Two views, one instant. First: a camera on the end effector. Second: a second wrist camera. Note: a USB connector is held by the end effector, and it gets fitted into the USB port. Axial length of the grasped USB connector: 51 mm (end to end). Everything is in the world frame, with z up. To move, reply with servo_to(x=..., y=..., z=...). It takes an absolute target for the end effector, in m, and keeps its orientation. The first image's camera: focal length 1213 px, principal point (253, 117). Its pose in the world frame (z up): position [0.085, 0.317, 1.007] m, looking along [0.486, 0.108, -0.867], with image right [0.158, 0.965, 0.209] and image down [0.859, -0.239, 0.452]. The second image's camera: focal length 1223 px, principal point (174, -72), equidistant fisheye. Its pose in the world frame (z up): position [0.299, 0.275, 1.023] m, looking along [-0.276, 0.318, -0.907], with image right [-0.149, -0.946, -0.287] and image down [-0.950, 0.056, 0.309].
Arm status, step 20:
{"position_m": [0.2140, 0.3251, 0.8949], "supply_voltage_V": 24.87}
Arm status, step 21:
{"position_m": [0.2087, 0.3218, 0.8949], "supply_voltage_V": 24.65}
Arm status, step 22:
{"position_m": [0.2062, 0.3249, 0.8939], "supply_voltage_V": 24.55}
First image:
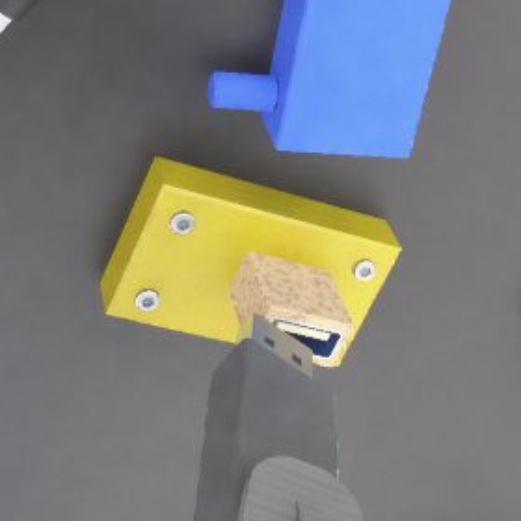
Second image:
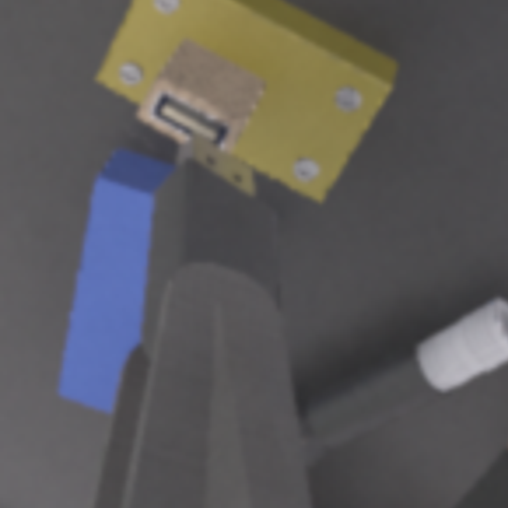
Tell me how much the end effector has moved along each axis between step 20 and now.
[-0.0078, -0.0002, -0.0010]
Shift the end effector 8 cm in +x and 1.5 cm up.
servo_to(x=0.2862, y=0.3249, z=0.9089)
